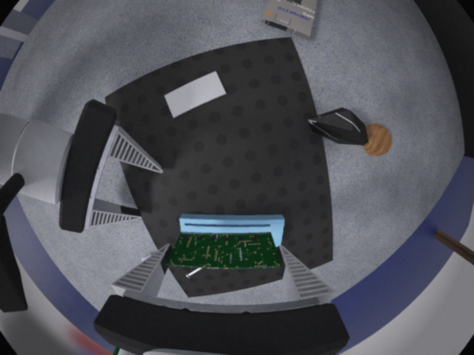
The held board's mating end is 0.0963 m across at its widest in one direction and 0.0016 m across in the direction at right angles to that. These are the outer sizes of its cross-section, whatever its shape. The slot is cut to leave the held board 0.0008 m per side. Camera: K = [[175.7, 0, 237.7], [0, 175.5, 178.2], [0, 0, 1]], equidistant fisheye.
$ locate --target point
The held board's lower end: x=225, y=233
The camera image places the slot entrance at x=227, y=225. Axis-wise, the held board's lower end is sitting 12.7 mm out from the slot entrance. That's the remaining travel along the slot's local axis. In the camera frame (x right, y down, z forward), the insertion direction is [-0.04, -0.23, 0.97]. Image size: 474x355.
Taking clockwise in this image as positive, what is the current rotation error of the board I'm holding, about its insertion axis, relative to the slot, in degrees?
-2°
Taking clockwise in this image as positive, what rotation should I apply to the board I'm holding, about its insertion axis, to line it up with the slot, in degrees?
+2°
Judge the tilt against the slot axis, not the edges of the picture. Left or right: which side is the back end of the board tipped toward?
Left
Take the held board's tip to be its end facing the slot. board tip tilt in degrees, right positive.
2
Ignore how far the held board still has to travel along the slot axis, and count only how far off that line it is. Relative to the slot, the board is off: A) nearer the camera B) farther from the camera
B
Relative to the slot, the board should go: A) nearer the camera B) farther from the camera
A
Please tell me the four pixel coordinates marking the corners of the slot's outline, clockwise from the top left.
x=185, y=223, x=269, y=224, x=269, y=226, x=185, y=225
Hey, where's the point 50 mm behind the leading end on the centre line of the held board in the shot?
x=222, y=265
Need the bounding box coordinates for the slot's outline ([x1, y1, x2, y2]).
[185, 223, 269, 226]
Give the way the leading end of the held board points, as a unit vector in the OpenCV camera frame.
[-0.01, -0.25, 0.97]
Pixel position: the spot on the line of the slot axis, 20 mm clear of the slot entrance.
x=227, y=235
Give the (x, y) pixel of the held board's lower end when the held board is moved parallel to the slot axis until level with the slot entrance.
x=225, y=227
